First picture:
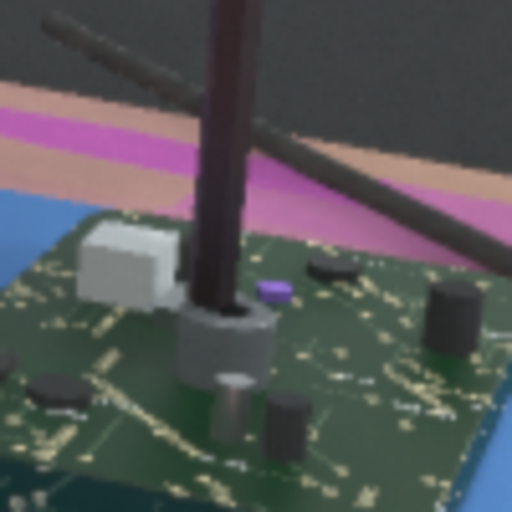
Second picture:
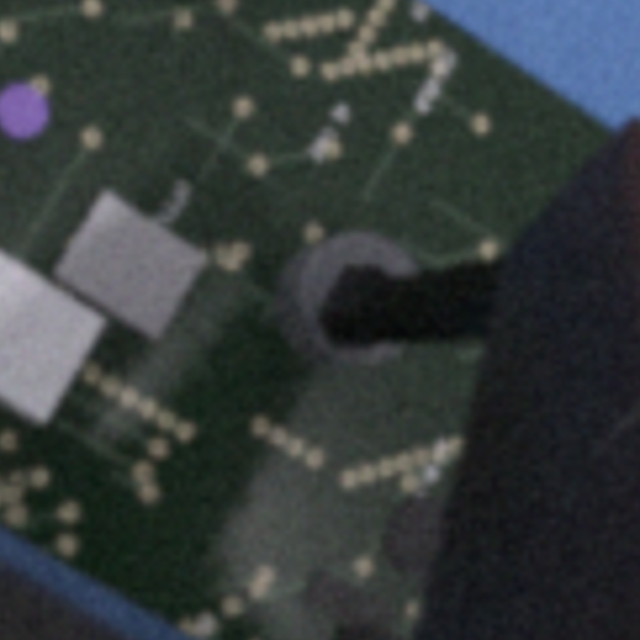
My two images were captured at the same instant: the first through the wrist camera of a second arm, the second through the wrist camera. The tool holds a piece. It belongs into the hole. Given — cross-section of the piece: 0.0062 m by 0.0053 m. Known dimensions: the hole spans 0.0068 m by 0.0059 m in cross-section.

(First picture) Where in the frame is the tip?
[209, 302]
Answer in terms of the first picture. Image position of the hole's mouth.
[228, 309]
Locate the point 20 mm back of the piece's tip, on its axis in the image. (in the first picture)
[224, 142]
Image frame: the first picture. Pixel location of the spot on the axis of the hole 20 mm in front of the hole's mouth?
[245, 147]
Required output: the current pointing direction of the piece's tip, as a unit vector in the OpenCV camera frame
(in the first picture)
[-0.05, 0.97, 0.24]
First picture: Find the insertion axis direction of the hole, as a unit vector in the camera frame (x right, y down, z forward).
[-0.07, 0.98, 0.19]
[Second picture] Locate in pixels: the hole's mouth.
[364, 297]
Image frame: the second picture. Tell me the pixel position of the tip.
[347, 317]
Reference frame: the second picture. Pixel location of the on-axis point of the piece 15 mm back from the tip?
[414, 309]
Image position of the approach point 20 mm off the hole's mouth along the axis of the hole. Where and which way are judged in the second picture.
[448, 276]
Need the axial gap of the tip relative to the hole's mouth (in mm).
0.3
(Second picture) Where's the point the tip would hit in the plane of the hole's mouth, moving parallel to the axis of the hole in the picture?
[346, 317]
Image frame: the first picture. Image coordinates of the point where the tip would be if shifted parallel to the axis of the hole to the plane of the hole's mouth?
[209, 304]
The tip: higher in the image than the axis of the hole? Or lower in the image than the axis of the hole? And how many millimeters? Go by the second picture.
1.3 mm lower
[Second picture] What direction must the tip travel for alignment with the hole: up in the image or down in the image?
up
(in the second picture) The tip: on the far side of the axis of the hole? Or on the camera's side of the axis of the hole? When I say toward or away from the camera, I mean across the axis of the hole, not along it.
camera's side
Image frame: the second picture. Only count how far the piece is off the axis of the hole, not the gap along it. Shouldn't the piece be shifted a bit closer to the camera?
No
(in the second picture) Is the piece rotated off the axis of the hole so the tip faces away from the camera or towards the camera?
towards
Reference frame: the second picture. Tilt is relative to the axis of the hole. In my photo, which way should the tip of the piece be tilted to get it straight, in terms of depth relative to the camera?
Away from the camera
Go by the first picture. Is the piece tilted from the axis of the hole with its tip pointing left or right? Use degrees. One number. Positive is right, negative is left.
1
